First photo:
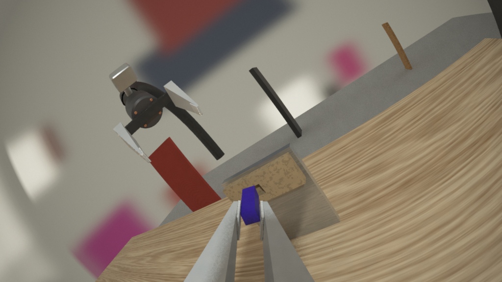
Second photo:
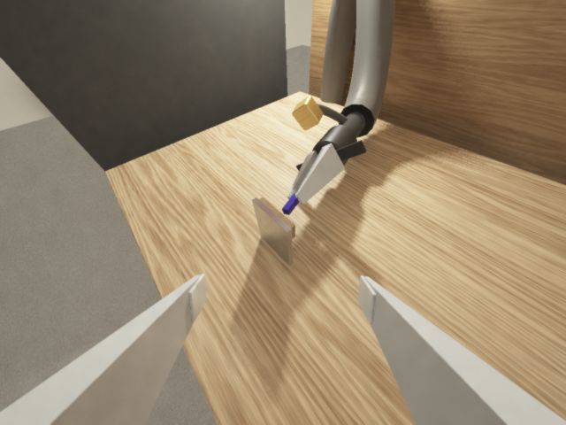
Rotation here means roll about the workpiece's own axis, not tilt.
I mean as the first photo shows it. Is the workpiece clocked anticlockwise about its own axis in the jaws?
Yes
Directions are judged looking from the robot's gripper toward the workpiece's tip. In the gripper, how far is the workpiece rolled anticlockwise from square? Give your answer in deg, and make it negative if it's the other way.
+21.2
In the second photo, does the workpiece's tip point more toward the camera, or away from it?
Toward
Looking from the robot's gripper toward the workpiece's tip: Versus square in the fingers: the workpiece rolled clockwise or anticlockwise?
Anticlockwise
